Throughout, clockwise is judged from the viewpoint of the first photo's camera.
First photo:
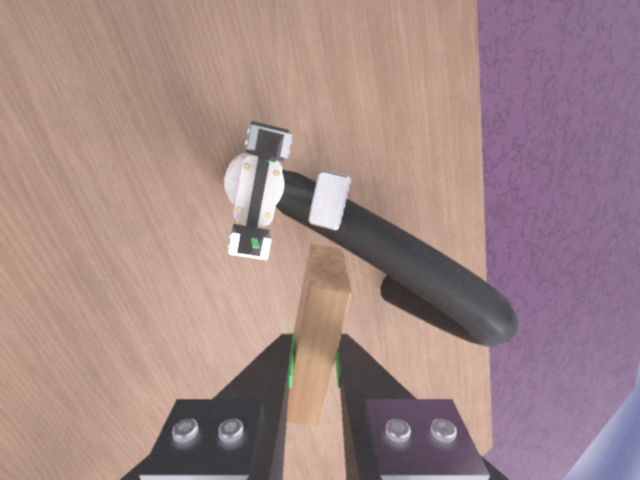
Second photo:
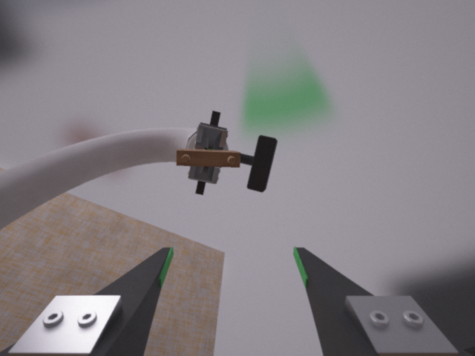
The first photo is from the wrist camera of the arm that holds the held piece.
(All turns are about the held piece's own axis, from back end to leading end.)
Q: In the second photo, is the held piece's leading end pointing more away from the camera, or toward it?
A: Toward
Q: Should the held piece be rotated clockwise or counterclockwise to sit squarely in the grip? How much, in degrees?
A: Counterclockwise, 10°
